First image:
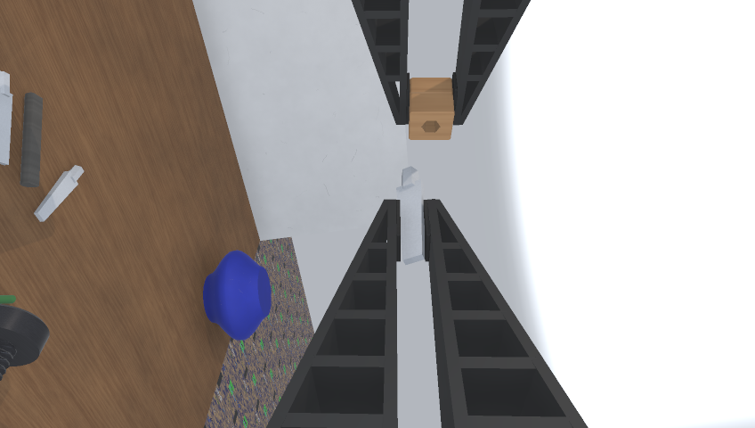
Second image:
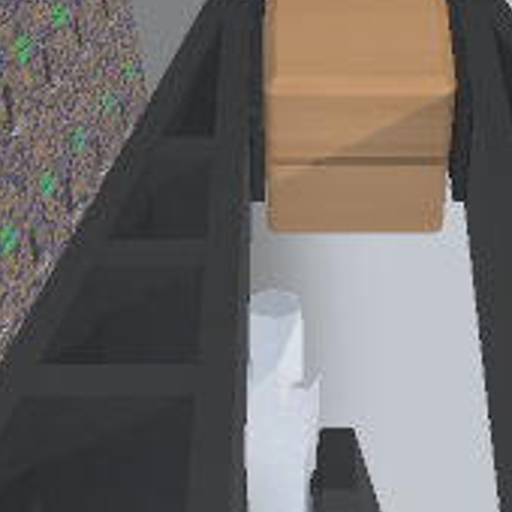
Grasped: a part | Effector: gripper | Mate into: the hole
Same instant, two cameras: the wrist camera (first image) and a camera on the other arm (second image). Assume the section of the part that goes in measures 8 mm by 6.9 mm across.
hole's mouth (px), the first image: [430, 127]
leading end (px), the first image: [409, 173]
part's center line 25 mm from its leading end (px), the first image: [411, 207]
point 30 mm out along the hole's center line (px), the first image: [432, 179]
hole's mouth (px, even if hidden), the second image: [352, 173]
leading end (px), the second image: [273, 303]
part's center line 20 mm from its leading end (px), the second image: [277, 429]
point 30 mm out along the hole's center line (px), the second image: [348, 326]
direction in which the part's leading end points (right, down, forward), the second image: [-0.03, -0.93, -0.36]
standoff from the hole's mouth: 26.3 mm
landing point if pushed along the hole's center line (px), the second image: [270, 167]
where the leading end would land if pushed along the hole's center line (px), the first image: [409, 128]

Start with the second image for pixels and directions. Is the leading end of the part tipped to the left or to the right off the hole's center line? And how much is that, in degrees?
0.9° left

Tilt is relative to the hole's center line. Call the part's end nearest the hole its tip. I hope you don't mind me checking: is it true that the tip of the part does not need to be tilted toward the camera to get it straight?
No

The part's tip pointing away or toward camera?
away

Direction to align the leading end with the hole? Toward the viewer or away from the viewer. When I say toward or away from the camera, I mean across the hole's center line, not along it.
toward

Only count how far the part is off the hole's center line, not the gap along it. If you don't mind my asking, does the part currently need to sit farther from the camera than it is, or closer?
closer

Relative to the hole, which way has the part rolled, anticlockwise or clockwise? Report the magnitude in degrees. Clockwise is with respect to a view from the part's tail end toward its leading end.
23.1° anticlockwise

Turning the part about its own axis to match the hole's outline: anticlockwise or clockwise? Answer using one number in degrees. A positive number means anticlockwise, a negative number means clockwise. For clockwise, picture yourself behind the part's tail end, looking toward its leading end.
-23.1

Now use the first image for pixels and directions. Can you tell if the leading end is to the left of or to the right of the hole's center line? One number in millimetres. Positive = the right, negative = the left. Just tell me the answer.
-9.9
